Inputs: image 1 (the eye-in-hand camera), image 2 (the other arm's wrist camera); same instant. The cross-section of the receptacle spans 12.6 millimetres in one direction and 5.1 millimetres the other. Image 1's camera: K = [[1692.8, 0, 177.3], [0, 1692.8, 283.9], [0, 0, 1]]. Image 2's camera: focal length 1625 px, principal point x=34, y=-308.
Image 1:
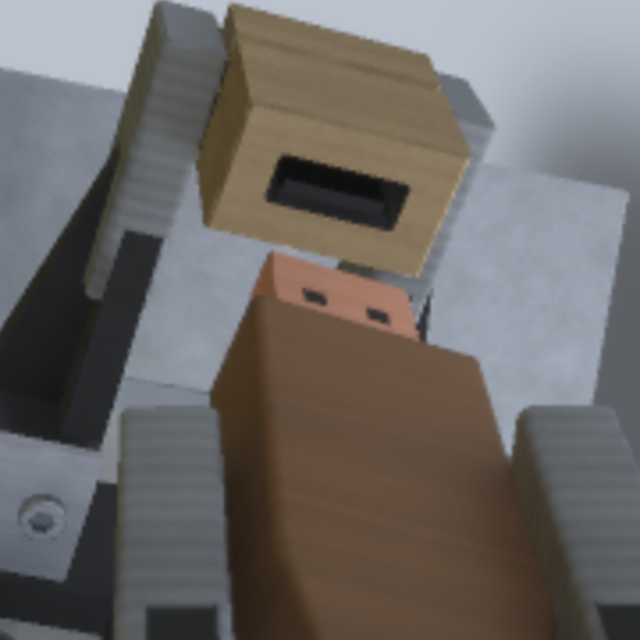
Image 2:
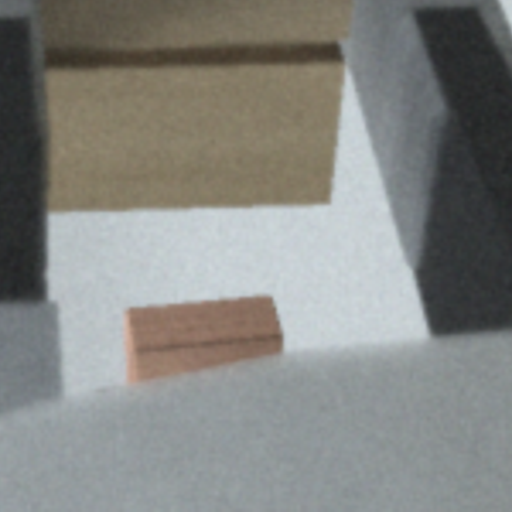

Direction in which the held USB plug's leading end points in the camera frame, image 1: [-0.01, -0.52, 0.85]
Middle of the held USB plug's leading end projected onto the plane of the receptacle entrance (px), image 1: x=303, y=186
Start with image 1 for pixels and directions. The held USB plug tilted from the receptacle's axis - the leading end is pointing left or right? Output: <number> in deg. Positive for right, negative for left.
+2
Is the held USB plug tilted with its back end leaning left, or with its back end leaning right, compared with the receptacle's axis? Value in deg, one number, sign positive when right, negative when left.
-2
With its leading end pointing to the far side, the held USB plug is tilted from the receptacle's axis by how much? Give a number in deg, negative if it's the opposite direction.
+1
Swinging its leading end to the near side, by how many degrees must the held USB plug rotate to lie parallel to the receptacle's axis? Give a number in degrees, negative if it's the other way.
+1
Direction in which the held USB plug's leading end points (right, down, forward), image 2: [-0.04, -0.90, -0.44]
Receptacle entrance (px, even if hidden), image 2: x=171, y=147
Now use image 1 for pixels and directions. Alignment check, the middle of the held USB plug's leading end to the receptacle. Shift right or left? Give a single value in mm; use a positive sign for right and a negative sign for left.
+3
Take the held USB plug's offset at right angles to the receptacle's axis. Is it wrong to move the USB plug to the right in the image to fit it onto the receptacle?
No
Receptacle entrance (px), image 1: x=337, y=193
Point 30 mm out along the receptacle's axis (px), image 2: x=156, y=429
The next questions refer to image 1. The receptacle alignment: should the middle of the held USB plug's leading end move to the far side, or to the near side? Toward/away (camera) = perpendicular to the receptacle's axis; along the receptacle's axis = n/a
Far side
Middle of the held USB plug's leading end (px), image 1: x=328, y=291
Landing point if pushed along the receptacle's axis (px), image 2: x=215, y=147
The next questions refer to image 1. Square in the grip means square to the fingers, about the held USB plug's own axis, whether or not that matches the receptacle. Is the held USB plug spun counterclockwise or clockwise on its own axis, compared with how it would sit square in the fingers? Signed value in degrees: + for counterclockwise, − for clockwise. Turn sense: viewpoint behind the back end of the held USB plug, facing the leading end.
-19
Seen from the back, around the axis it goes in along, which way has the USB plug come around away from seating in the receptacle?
Clockwise
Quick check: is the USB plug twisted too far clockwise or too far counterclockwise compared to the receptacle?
clockwise
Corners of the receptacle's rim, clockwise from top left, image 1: x=280, y=152, x=412, y=185, x=392, y=232, x=262, y=201
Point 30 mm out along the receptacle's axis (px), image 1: x=391, y=386
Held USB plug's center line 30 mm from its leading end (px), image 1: x=370, y=530
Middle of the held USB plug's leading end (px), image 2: x=203, y=321
